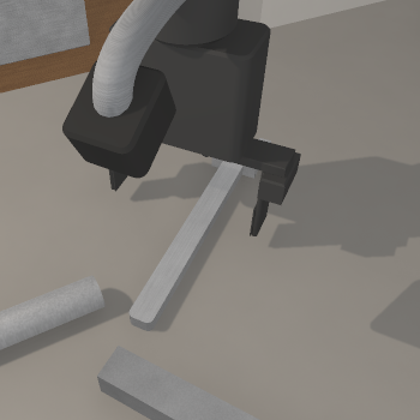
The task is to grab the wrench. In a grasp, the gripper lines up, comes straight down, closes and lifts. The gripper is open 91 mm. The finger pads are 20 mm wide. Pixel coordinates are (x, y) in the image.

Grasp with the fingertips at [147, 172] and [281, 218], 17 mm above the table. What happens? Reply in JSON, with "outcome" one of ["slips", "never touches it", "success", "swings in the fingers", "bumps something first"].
{"outcome": "never touches it"}
